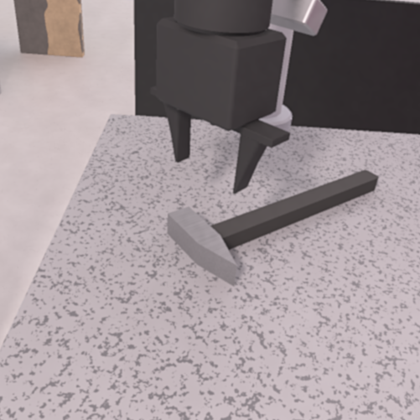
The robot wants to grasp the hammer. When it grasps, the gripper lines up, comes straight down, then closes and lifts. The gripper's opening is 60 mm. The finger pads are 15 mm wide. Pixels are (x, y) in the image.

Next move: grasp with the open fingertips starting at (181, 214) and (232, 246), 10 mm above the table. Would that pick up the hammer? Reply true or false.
true
